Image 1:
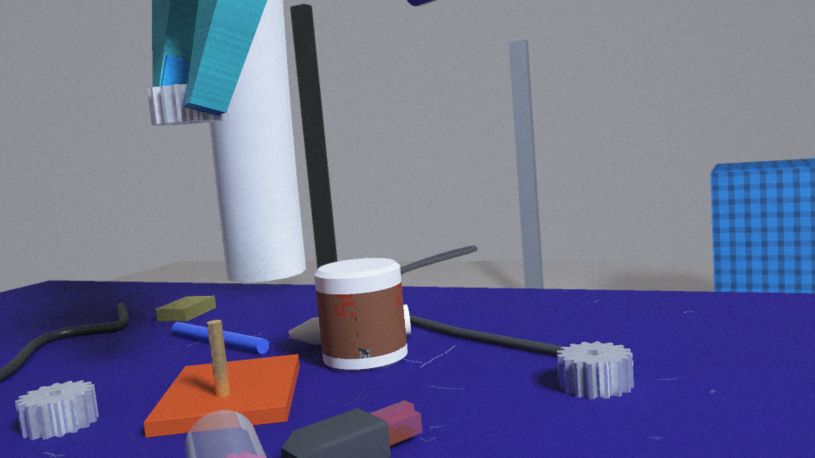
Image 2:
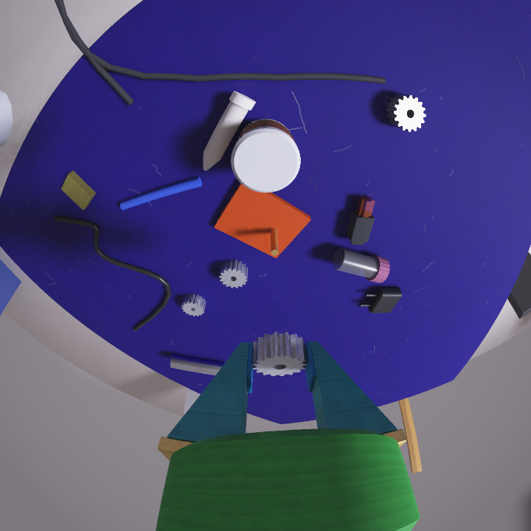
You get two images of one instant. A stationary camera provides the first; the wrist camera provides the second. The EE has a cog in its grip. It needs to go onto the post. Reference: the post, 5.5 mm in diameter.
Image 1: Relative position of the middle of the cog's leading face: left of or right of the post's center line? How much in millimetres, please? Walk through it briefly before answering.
Leading end at [190, 122], post at [214, 321]
Gap along the axis ≈ 75.6 mm
Pushed straight on, it lands at [215, 321]
Its miss has a component of 1.4 px right
Scale that way ≈ 2.73 px/mm
Offset = 1.4 / 2.73 = 0.5 mm
Answer: 0.5 mm right
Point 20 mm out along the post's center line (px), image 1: [207, 270]
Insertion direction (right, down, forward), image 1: [0.09, 0.99, 0.13]
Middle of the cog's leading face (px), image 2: [278, 344]
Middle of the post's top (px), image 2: [274, 252]
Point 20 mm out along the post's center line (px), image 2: [275, 271]
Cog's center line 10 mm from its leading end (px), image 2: [279, 361]
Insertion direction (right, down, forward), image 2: [0.00, -0.68, 0.73]
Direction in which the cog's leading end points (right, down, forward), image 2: [0.00, -0.68, 0.73]
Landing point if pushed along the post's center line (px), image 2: [274, 252]
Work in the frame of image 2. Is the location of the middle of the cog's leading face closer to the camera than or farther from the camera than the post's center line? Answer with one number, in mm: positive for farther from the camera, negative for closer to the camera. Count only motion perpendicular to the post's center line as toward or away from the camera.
-0.5
